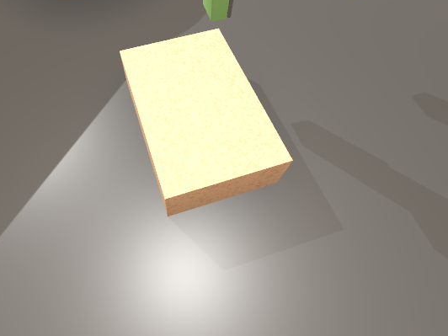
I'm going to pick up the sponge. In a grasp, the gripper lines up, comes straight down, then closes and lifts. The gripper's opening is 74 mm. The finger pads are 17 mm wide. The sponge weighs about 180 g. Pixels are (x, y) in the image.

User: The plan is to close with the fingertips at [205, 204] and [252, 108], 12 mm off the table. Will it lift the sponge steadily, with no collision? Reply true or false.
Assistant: false
